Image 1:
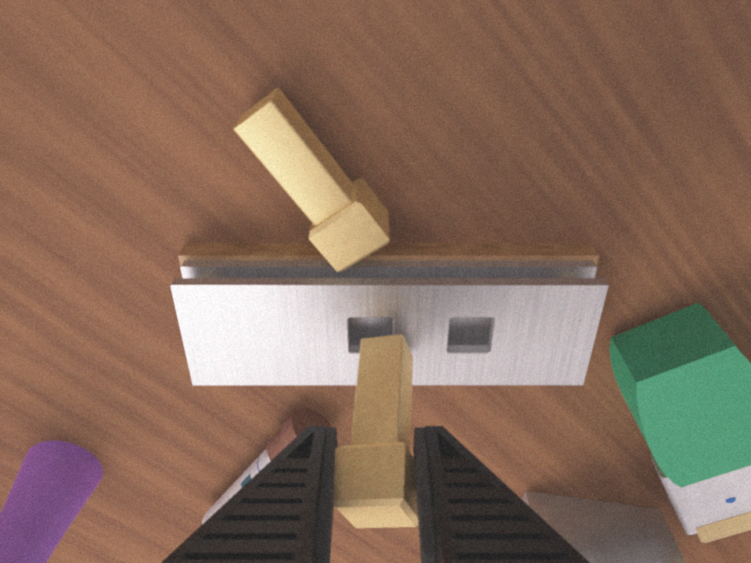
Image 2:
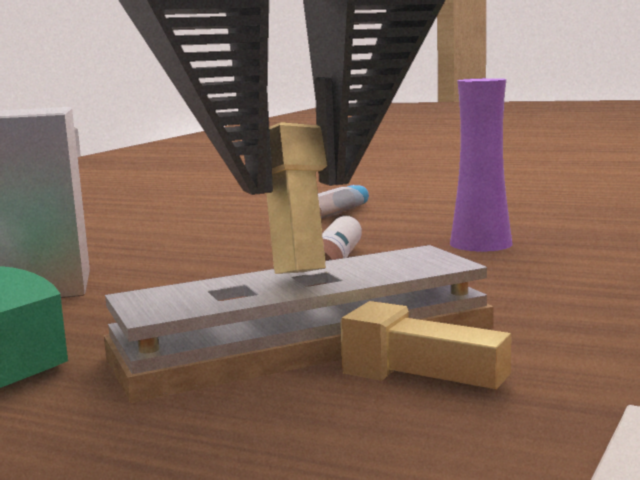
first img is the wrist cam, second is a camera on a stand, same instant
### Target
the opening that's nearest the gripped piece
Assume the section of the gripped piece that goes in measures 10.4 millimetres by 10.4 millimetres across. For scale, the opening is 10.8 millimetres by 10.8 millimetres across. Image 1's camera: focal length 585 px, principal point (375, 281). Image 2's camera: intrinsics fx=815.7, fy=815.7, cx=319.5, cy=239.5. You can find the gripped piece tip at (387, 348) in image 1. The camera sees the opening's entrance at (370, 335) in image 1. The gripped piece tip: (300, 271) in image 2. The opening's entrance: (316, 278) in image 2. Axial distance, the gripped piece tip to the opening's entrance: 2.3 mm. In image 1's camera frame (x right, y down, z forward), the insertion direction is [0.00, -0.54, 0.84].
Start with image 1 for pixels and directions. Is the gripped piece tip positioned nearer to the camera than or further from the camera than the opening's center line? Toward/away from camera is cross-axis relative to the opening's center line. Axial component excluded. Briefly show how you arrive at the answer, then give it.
Image 1: tip at (387, 348), opening at (370, 335)
Image 2: tip at (300, 271), opening at (316, 278)
Let g be the gap along the axis, d the offset away from image 1's camera, and s the offset to the right in image 1
s ≈ 4.0 mm
In image 1 it looks 2.9 mm out along the axis: 0.61 g + 0.79 d - 0.02 s = 2.9
In image 2 it looks 2.2 mm out along the axis: 0.96 g + 0.25 d - 0.11 s = 2.2
Solving: g = 2.2 mm, d = 2.1 mm
=> Further
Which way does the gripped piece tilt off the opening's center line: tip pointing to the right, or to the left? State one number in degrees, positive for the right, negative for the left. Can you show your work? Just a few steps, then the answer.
Tip at (387, 348)
30 mm back along its center line: (379, 470)
If it were straight, that would be at (389, 444)
The difference has a component of 10.3 px to the left
At about 4.95 px/mm, that's 10.3 / 4.95 = 2.1 mm
Its tail end leans asin(2.1 / 30) = 4° that way, so its tip points to the right
=> 4
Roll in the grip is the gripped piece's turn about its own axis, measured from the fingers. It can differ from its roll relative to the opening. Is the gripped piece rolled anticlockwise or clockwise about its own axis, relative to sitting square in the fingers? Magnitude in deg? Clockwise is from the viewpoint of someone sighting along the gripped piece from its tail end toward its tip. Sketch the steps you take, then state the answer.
Across its tip, its midline runs from (366, 350) to (408, 345)
Square in the fingers, that would run from (365, 346) to (409, 349)
So it's rolled about 17° anticlockwise
=> Anticlockwise, 17°
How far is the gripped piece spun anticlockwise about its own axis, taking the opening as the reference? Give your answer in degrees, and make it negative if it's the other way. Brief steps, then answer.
Across its tip, its midline runs from (366, 350) to (408, 345)
Matched to the opening, that would run from (365, 347) to (409, 349)
So it's rolled about 16° anticlockwise
=> 16
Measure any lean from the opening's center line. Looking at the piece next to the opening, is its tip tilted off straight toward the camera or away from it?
Its tip is tilted off toward the camera.
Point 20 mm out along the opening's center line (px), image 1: (369, 393)
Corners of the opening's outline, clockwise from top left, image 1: (347, 317), (393, 317), (392, 353), (348, 353)
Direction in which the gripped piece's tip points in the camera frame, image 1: [0.07, -0.77, 0.63]
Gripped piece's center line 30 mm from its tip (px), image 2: (289, 163)
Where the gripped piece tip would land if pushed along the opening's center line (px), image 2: (300, 279)
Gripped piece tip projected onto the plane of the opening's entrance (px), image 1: (387, 342)
